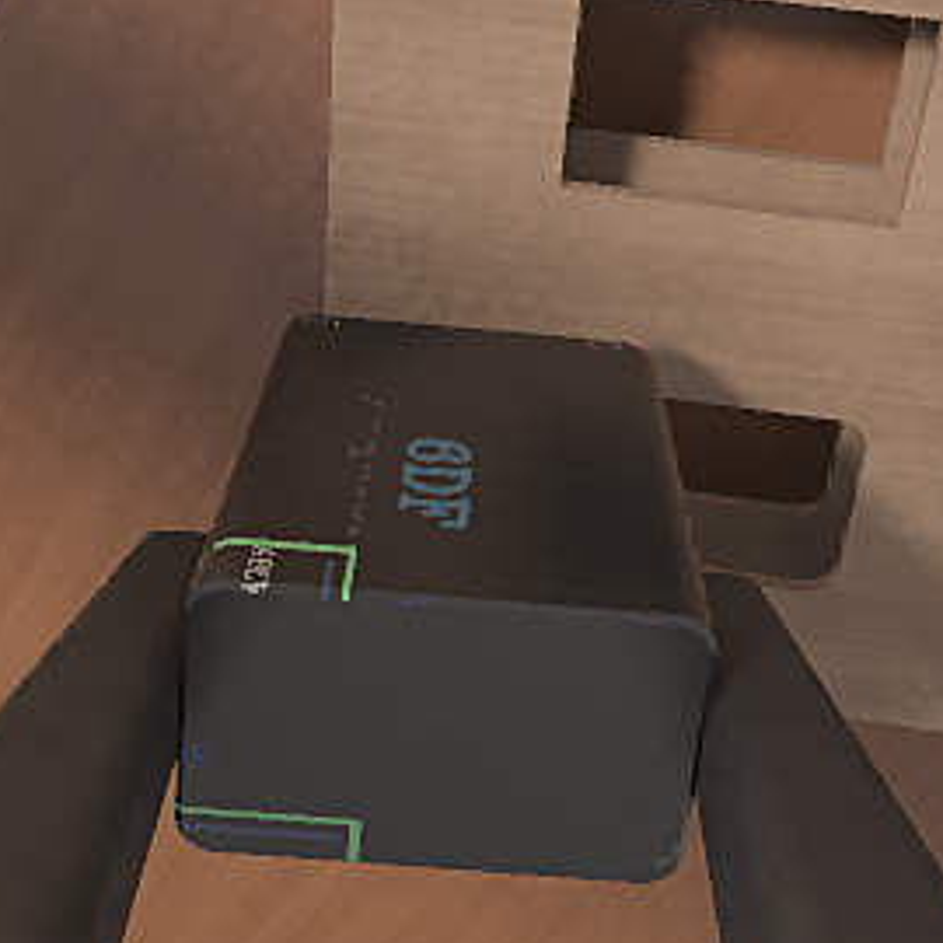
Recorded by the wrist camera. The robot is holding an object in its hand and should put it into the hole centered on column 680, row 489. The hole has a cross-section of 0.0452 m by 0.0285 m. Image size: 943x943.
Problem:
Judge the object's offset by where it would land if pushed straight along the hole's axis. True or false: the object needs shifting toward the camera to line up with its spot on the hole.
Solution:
False

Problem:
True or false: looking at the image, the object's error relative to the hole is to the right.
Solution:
False

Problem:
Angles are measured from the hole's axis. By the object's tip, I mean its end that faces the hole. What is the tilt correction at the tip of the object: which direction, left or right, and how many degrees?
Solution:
Right, 6°

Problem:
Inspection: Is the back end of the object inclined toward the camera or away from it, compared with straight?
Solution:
The back end is inclined 9° toward the camera.
